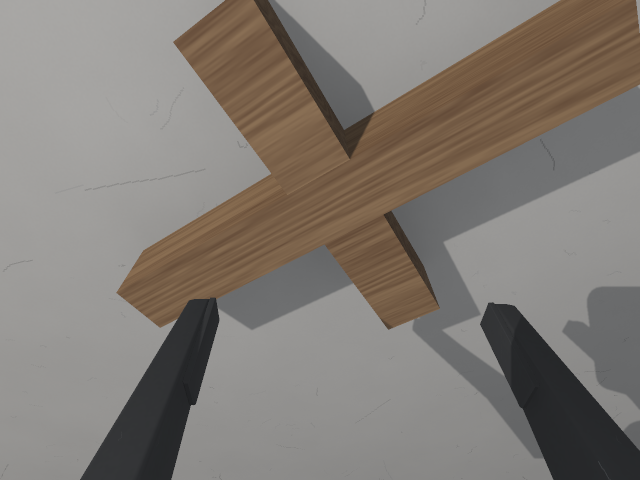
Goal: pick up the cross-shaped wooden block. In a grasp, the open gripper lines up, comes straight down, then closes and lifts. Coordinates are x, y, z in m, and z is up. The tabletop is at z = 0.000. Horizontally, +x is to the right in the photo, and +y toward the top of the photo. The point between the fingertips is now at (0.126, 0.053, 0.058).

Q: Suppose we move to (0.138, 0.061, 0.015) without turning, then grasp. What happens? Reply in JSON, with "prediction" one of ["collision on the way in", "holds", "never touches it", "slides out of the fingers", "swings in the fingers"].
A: {"prediction": "collision on the way in"}
